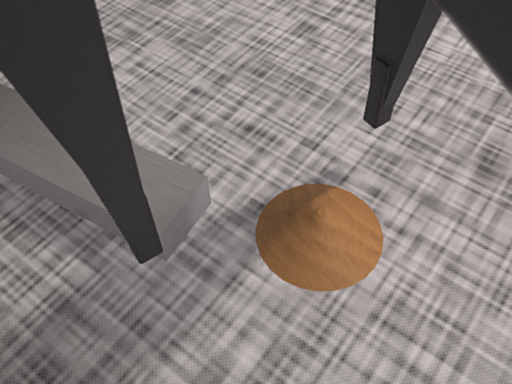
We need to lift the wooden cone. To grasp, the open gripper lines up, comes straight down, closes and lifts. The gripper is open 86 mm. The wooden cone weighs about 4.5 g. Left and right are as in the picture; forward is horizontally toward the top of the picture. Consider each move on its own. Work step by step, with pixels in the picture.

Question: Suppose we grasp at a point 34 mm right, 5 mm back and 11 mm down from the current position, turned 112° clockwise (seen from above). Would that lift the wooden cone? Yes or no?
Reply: Open fingertips: (332, 123) and (425, 325)
Their height above the table: 9 mm
Way in: clear.
Between the pads: nothing. They close 5 mm short of it.
Answer: No

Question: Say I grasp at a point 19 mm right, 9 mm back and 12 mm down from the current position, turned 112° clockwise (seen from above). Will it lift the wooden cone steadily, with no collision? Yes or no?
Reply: Open fingertips: (292, 132) and (372, 339)
Their height above the table: 8 mm
Way in: clear.
The fingers overlap it by 5 mm from their tips.
They meet a corner or a slope.
That's too steep for friction to hold.
Answer: No
